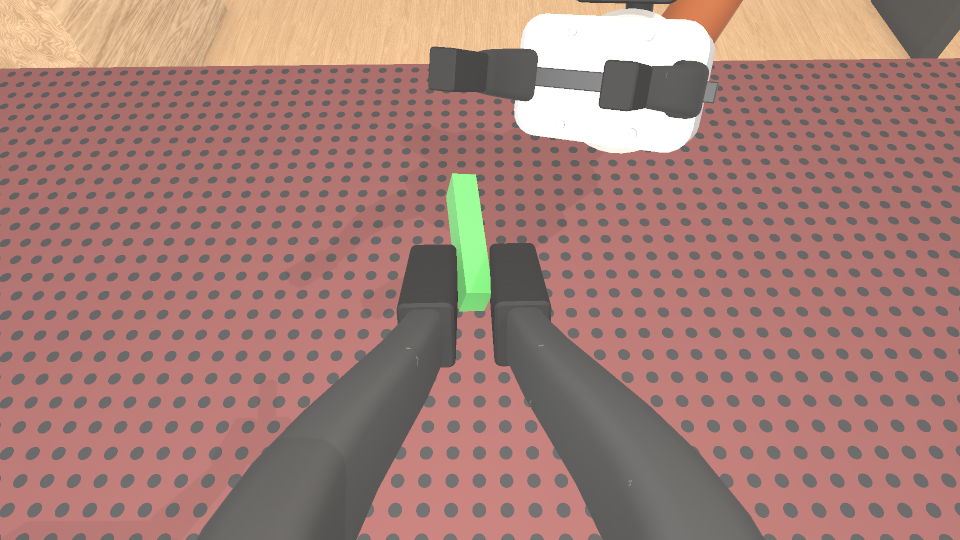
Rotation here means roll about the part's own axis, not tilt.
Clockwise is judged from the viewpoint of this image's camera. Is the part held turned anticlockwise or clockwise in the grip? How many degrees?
12 deg clockwise
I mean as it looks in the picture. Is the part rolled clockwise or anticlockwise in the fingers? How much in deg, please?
12 deg clockwise
